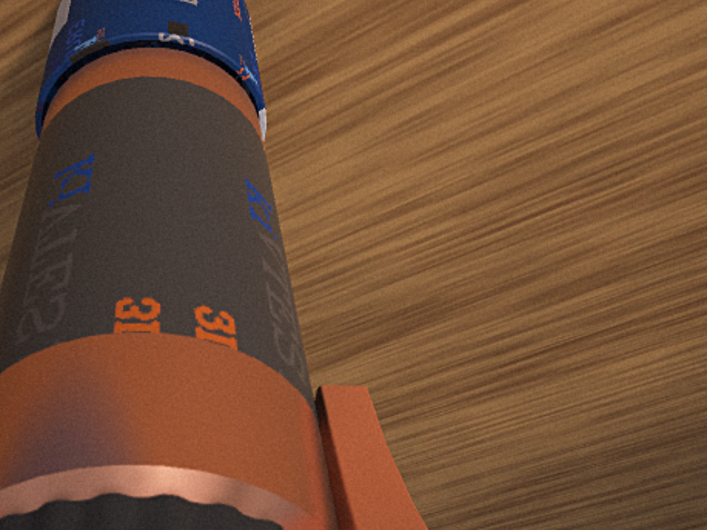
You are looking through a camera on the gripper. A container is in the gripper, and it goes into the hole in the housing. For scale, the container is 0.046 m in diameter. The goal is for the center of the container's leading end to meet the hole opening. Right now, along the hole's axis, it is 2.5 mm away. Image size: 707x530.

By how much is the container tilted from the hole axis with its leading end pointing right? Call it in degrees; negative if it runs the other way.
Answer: 0

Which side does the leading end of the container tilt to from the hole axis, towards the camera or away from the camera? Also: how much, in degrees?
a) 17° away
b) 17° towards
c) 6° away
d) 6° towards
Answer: c

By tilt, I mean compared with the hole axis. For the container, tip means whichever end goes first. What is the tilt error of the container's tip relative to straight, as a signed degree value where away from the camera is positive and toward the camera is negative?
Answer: +6°
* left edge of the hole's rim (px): (42, 127)
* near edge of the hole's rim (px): (152, 39)
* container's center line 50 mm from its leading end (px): (146, 324)
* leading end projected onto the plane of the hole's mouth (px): (152, 130)
